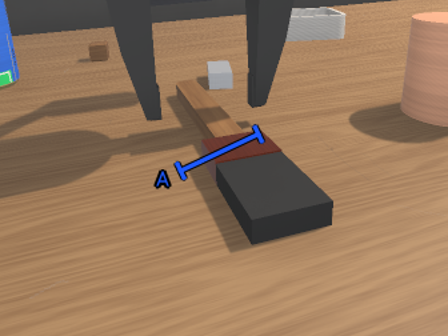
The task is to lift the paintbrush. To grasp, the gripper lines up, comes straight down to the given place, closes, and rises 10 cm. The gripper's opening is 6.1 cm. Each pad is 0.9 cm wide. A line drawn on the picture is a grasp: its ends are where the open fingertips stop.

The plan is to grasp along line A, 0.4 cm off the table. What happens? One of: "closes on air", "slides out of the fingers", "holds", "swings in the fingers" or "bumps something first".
holds
